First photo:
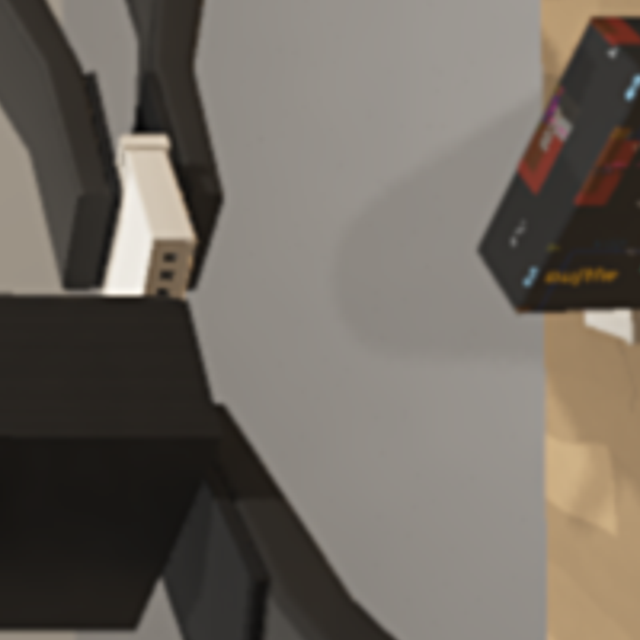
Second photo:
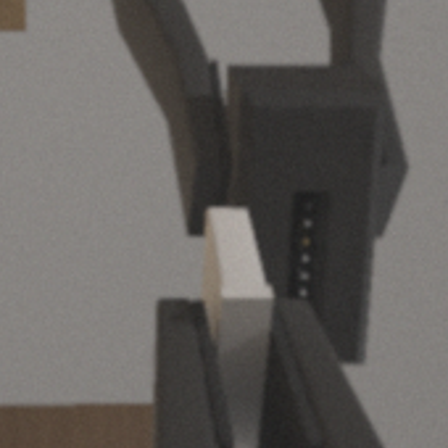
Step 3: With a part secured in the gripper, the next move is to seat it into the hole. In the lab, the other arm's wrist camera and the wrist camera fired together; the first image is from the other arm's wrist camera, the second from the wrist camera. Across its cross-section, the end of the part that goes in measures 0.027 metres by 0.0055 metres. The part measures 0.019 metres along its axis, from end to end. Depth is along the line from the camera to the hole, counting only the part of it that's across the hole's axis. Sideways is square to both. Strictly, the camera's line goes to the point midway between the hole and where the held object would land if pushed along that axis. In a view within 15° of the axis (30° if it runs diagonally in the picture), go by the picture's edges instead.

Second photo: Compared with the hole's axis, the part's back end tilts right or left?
Left

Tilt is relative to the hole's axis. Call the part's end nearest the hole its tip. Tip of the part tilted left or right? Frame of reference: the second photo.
Right

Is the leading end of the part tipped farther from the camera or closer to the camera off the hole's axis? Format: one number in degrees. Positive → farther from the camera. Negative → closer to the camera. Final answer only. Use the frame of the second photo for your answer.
-9.1

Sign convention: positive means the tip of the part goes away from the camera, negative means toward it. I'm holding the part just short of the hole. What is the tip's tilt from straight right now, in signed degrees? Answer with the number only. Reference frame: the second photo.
-9.1

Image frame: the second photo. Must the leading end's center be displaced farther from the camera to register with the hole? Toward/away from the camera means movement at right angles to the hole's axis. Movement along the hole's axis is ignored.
Yes

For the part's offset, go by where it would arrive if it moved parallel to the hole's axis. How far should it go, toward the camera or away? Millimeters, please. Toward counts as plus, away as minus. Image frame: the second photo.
-9.9 mm

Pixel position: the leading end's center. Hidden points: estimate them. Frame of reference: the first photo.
(158, 319)

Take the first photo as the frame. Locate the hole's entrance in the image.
(38, 428)

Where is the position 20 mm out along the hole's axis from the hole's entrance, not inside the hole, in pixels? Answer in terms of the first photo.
(22, 284)

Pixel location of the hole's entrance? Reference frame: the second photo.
(307, 271)

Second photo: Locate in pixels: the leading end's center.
(220, 285)

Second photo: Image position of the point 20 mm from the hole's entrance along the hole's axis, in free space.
(343, 348)

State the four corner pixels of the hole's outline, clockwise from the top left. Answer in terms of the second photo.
(292, 190), (332, 191), (321, 350), (283, 349)

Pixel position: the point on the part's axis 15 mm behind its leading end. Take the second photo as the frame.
(235, 366)

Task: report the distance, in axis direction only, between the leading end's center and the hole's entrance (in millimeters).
11.9 mm

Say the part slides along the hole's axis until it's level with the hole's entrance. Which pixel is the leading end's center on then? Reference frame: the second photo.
(209, 245)

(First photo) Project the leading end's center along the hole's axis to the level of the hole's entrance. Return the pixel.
(178, 409)
